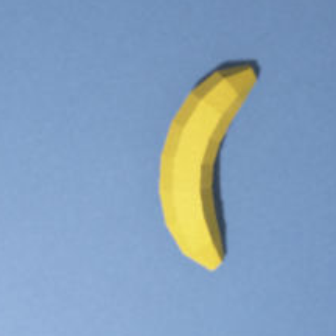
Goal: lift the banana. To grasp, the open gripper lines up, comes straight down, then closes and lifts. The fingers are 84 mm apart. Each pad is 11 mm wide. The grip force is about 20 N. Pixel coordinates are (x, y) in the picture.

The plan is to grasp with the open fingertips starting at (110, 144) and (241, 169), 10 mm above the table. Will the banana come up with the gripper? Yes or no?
Yes
